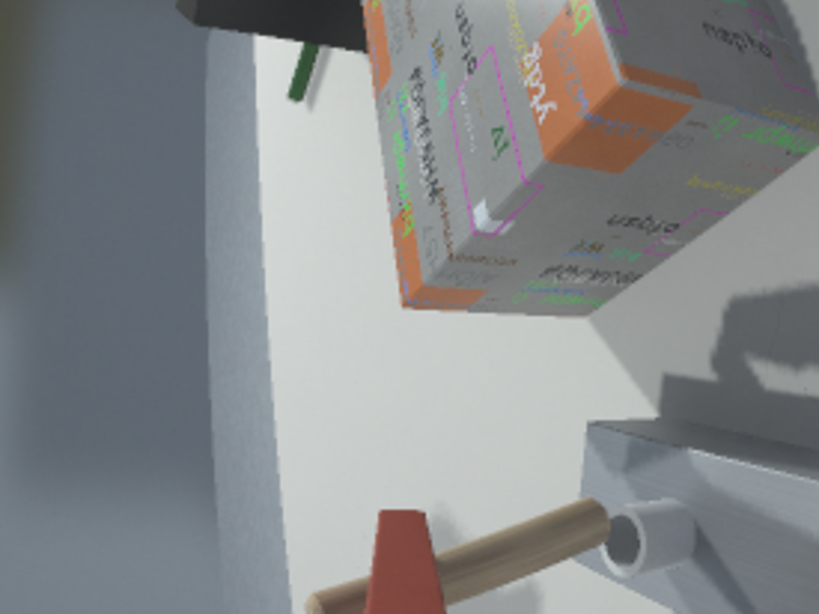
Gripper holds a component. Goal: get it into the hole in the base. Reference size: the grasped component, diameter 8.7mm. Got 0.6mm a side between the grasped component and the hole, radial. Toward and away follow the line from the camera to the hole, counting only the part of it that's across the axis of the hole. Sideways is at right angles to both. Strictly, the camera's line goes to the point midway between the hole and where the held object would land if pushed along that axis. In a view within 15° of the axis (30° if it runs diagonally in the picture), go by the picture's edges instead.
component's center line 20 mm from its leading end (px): (498, 558)
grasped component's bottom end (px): (599, 518)
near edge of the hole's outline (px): (639, 539)
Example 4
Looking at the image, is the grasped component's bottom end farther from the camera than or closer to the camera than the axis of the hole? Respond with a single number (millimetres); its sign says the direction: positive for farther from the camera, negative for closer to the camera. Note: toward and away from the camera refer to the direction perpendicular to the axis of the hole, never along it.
-3.5
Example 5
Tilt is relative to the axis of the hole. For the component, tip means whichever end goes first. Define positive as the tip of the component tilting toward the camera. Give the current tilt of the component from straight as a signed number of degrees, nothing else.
6
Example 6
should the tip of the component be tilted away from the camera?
yes
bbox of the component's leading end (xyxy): [589, 501, 610, 535]
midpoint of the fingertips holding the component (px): (399, 574)
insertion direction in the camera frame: [0.91, 0.08, 0.40]
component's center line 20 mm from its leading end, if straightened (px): (499, 529)
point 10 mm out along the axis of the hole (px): (577, 548)
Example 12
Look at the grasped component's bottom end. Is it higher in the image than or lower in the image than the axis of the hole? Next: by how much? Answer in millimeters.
4.6 mm higher
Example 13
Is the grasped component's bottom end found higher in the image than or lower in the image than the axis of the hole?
higher
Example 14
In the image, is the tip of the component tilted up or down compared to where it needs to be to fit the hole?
up
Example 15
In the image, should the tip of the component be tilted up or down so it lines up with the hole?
down
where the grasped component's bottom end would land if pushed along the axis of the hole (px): (631, 514)
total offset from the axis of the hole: 5.8 mm
